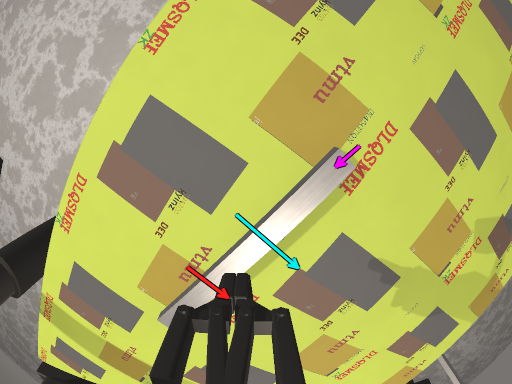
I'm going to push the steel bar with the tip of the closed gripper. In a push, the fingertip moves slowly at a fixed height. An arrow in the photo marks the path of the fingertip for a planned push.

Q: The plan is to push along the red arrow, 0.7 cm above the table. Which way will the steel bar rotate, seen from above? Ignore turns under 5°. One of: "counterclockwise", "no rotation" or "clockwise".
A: counterclockwise
